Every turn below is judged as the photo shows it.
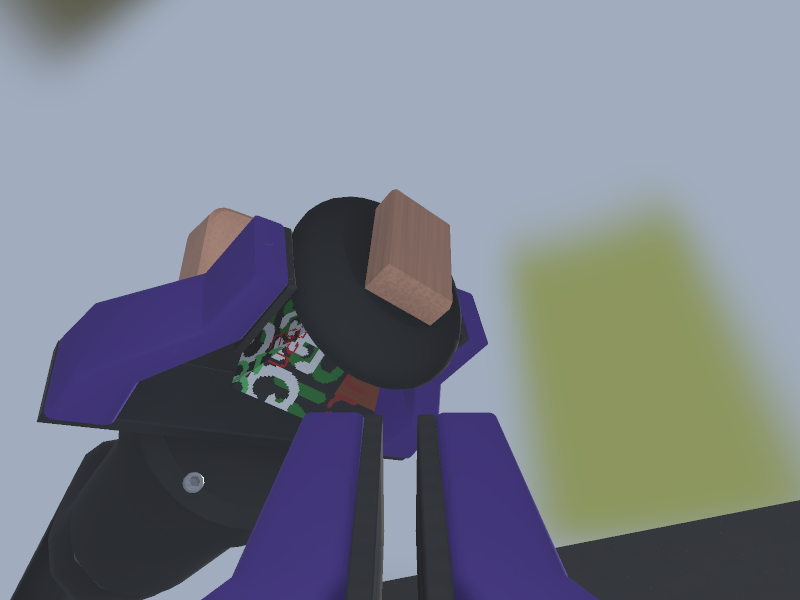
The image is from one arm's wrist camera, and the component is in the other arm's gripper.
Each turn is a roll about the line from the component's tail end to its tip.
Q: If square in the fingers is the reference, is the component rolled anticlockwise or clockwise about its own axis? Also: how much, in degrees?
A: Clockwise, 16.2°
